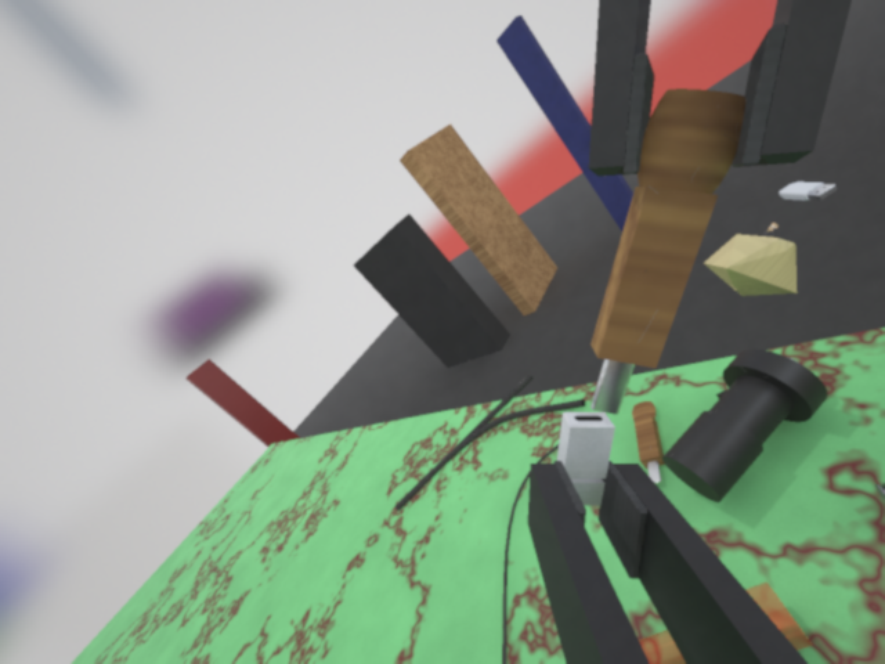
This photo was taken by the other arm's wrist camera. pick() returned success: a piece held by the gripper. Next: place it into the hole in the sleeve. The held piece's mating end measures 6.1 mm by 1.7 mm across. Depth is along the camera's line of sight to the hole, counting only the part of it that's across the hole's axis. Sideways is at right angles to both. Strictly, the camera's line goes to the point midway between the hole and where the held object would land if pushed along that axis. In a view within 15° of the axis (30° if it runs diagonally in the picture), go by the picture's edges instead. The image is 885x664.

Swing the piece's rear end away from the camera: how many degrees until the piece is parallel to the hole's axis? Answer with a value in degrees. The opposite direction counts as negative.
-3.1

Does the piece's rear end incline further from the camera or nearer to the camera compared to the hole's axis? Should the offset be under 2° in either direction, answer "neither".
Further

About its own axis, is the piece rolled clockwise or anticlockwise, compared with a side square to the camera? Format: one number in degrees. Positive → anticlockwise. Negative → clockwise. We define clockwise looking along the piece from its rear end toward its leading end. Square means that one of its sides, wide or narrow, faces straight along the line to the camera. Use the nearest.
20.2

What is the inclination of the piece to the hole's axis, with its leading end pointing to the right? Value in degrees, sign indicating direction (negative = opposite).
-6.5

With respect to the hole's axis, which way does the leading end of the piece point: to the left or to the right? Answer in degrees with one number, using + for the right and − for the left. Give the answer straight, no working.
-6.5

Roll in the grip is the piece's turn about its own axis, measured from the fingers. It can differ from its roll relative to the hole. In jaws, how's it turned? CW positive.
-21.6°

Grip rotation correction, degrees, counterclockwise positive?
-21.6°
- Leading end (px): x=604, y=410
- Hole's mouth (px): x=588, y=418
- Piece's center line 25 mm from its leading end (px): x=638, y=302
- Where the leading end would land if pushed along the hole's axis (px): x=602, y=419
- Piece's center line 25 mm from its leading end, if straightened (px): x=623, y=301
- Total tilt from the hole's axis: 7.2°
